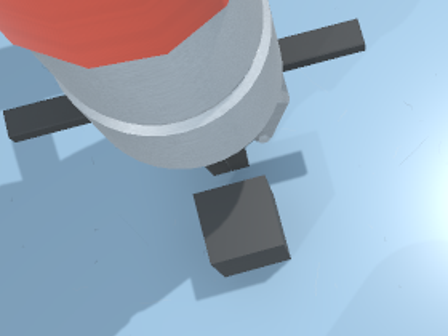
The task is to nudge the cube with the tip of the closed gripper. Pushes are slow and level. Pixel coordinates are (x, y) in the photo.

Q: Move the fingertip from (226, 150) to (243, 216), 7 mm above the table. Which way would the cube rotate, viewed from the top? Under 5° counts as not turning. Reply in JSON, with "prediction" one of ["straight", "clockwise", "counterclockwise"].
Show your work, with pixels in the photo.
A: In the photo, it goes mostly down.
The center of mass is at (244, 228). Projected to the push's height, it's at (247, 232).
The push's line passes through the center of mass.
Pushing down, through the center of mass, slides it with almost no turn.
Answer: {"prediction": "straight"}
